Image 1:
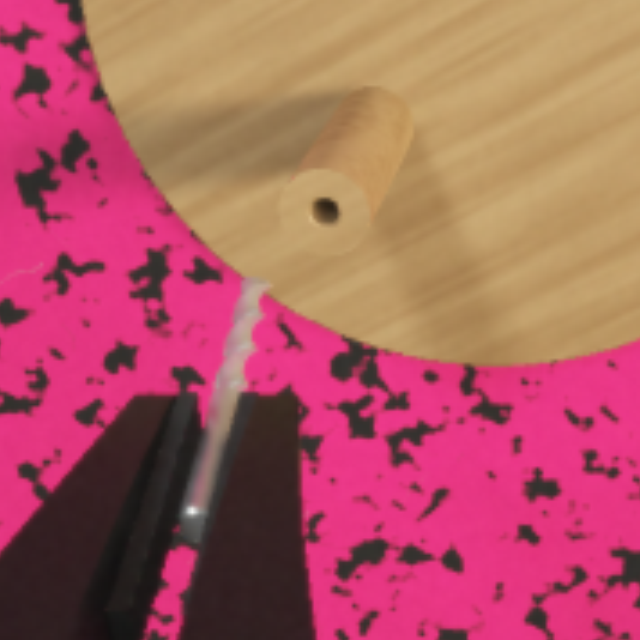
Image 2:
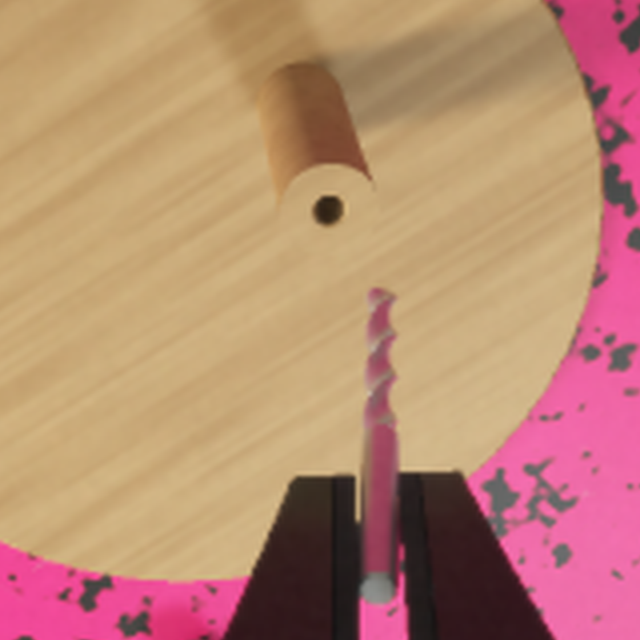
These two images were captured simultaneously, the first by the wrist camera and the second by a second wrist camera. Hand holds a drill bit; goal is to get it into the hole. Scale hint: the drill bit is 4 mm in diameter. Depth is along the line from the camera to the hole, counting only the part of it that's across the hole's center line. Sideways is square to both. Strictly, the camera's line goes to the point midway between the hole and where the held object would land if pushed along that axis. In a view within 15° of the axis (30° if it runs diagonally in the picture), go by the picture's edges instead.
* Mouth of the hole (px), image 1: (324, 213)
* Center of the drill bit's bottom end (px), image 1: (256, 283)
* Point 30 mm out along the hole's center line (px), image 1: (277, 294)
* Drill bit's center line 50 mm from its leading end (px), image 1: (210, 469)
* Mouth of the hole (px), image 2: (329, 210)
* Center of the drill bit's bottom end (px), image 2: (382, 295)
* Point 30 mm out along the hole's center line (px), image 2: (357, 308)
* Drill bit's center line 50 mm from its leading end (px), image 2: (379, 521)
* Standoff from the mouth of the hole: 26.9 mm
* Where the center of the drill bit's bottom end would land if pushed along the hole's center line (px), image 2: (355, 209)
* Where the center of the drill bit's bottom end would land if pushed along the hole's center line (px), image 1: (300, 211)
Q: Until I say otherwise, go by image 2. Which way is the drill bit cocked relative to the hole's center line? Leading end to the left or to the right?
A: Right
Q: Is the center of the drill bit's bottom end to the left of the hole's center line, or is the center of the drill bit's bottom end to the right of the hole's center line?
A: Right
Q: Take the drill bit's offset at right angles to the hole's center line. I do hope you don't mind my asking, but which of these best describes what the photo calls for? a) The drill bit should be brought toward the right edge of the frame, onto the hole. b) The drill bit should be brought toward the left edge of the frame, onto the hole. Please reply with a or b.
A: b
